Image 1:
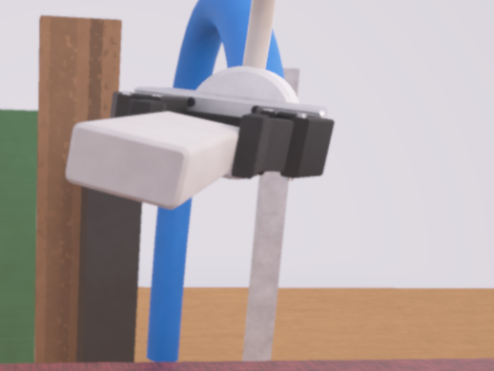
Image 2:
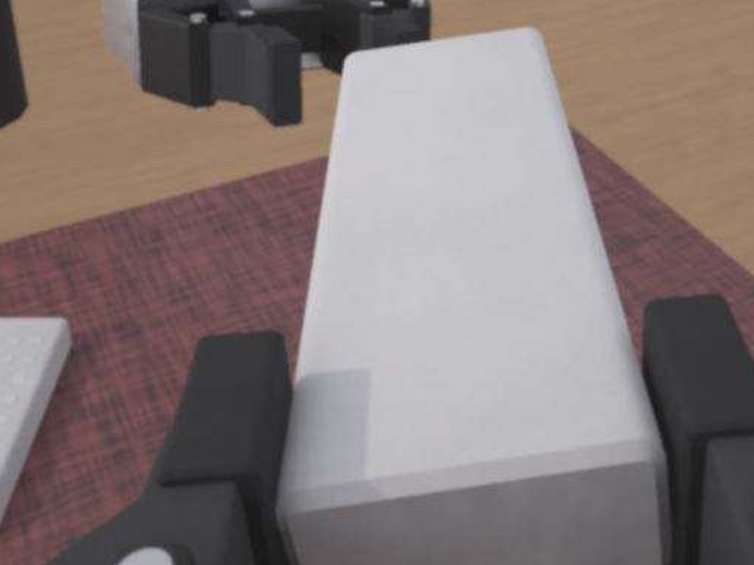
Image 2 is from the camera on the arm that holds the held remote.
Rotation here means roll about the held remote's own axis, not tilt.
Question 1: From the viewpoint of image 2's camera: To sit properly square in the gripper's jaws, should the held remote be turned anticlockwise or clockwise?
Clockwise
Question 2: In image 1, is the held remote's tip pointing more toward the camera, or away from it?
Toward
